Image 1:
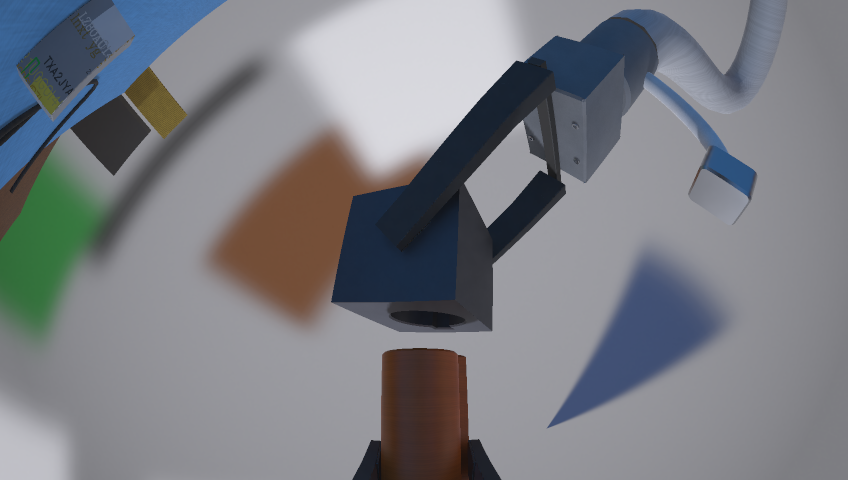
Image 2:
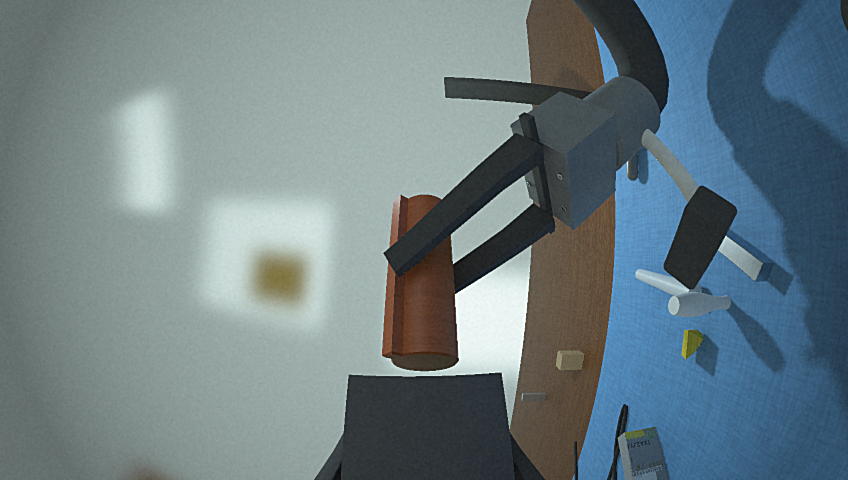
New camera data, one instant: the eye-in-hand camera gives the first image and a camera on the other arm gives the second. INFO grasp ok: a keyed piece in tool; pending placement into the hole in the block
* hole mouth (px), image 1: x=427, y=320
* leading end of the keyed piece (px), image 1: x=420, y=353
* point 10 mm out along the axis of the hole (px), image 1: x=426, y=337
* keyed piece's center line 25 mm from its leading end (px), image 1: x=420, y=399
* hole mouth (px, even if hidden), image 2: x=426, y=391
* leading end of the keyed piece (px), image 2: x=425, y=363
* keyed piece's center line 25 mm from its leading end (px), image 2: x=424, y=326
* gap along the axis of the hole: 19.0 mm
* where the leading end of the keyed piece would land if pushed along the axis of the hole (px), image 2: x=425, y=393
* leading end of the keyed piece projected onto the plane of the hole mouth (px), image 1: x=422, y=320
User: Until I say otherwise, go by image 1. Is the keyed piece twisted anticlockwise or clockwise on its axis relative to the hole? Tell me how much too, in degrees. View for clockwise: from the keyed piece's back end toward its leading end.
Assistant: 37 deg anticlockwise
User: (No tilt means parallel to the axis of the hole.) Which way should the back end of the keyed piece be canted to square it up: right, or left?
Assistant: It should be canted left.
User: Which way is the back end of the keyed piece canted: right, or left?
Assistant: It's canted right.
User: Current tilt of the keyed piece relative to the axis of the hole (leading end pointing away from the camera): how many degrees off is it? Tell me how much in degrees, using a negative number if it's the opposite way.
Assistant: 3
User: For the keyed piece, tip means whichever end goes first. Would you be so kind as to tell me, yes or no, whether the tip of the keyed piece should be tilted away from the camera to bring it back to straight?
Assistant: No
